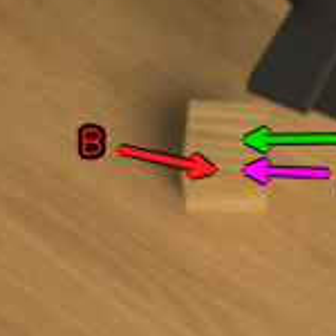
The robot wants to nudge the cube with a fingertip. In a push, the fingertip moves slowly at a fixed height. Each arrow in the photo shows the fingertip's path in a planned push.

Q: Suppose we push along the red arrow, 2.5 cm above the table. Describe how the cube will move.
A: It slides, and turns counterclockwise by about 35° (seen from above).
